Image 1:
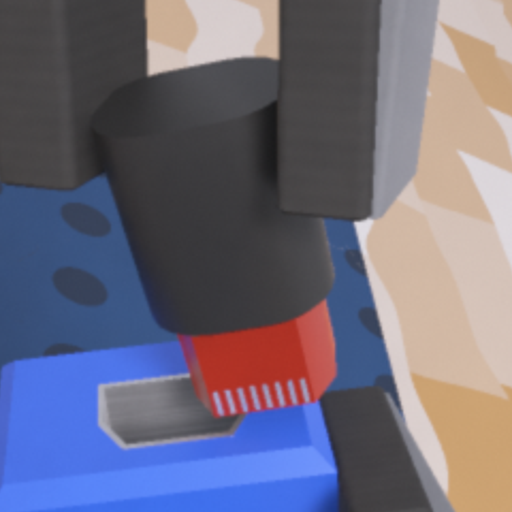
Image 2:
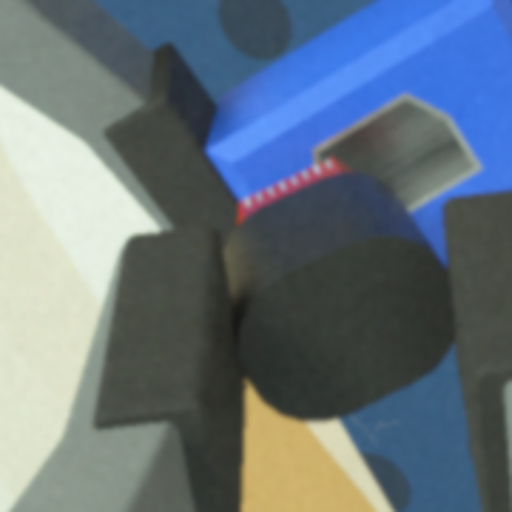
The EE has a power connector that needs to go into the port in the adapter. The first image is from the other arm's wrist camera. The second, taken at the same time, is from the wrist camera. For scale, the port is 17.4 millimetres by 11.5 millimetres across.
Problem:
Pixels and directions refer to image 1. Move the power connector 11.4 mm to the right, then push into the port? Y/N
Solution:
No. That move goes the wrong way. Swing the power connector's rear end 8.3° to the right, pivoting on its leading end. Twist it 8.2° anticlockwise, as seen from its rear end. Shift the power connector 11.4 mm to the left. Then push it straight in.
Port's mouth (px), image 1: x=174, y=407
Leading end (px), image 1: x=266, y=381
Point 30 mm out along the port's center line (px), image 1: x=144, y=191
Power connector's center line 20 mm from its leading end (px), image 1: x=229, y=244
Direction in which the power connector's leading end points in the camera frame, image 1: [0.22, 0.80, 0.56]
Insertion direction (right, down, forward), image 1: [0.08, 0.82, 0.56]
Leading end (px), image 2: x=306, y=220
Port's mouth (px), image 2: x=387, y=165
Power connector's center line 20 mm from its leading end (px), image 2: x=326, y=271
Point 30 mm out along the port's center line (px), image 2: x=399, y=257
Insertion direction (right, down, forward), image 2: [-0.05, -0.23, 0.97]
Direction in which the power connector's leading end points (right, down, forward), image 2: [-0.18, -0.16, 0.97]
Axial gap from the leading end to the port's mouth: 2.4 mm
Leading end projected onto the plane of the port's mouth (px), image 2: x=306, y=213
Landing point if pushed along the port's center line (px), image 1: x=267, y=396
